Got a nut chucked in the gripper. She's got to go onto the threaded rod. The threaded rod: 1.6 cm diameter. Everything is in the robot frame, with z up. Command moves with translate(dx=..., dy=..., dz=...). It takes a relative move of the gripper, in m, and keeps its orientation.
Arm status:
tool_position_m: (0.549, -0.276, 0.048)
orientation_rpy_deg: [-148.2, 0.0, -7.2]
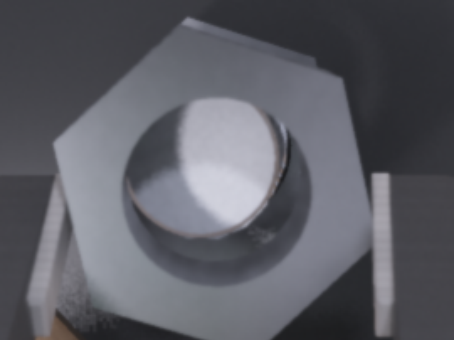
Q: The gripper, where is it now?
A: (0.549, -0.276, 0.048)
